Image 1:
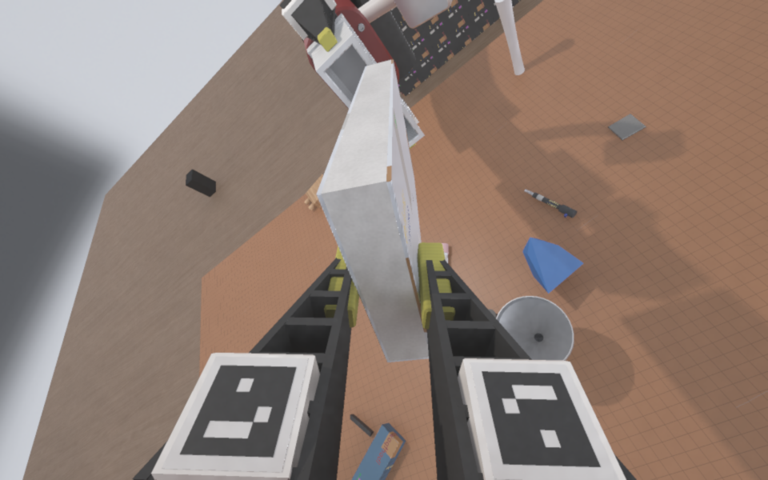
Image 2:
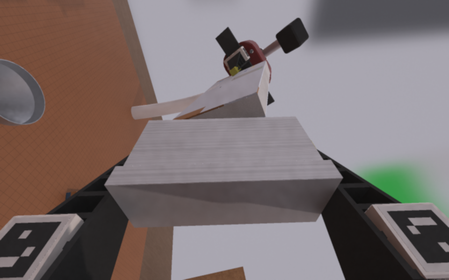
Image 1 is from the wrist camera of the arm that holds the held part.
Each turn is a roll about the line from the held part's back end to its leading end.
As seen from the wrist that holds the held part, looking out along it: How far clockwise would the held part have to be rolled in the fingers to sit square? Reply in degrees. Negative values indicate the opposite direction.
13

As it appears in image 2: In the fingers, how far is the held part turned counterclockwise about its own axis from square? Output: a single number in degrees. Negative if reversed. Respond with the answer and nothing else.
-13

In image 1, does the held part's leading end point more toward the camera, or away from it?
away
